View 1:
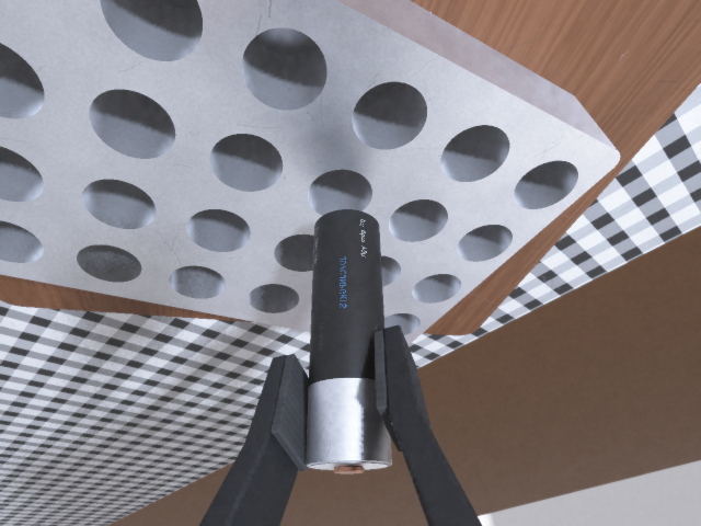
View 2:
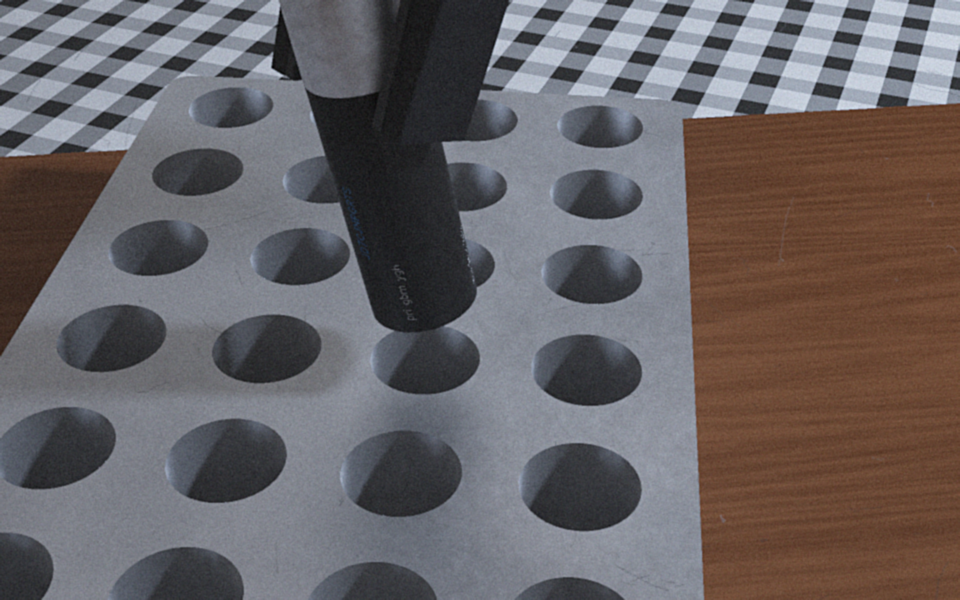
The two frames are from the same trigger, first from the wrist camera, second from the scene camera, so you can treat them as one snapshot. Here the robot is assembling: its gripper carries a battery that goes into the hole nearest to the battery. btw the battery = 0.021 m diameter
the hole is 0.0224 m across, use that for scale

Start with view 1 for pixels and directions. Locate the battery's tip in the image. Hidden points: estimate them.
(346, 228)
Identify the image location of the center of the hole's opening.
(340, 195)
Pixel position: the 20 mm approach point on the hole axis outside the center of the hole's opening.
(344, 237)
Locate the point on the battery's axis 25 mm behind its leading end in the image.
(347, 298)
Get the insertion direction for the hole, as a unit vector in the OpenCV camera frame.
[-0.09, -0.77, 0.64]
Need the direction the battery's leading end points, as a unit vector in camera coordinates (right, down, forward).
[-0.01, -0.87, 0.50]
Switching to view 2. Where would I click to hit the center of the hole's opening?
(425, 358)
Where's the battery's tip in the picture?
(424, 300)
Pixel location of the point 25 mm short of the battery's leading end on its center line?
(396, 193)
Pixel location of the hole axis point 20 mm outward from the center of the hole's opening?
(422, 279)
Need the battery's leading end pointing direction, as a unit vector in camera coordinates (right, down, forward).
[0.19, 0.79, 0.59]
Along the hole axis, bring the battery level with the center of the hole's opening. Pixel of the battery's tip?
(426, 361)
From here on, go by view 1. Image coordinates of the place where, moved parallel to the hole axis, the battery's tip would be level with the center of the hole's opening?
(343, 195)
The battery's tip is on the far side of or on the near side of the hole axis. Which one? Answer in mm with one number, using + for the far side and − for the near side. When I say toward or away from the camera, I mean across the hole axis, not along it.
+0.1
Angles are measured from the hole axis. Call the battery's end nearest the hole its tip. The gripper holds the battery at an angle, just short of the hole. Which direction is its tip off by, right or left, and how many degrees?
Right, 5 degrees
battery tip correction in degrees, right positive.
-5
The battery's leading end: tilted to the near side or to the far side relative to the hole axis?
near side
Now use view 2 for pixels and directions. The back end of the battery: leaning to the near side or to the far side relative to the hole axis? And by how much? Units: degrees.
1 degree to the far side
